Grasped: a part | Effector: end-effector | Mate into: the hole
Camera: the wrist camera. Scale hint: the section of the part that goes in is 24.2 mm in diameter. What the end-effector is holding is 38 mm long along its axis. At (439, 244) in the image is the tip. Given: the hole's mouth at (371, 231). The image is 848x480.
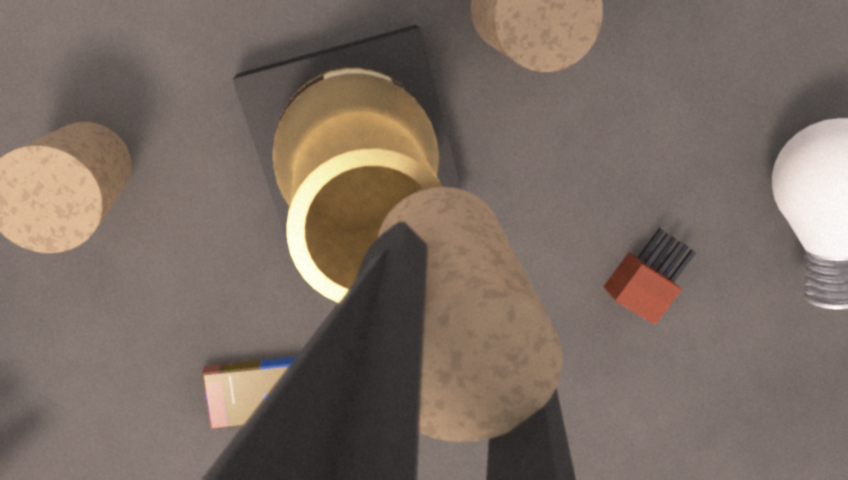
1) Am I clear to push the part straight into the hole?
No. Tilt the part's tail end 4 degrees right and 7 degrees towards the camera, pivoting on its tip. Shift the part 11 mm left and 6 mm towards the camera. Then push it straight in.

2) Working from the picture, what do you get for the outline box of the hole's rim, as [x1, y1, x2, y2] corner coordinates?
[304, 165, 437, 292]

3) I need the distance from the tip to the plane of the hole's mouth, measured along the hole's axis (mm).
3

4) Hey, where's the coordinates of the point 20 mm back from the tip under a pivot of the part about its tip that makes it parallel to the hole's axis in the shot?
(458, 286)

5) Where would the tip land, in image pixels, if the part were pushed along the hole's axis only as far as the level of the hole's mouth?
(437, 240)
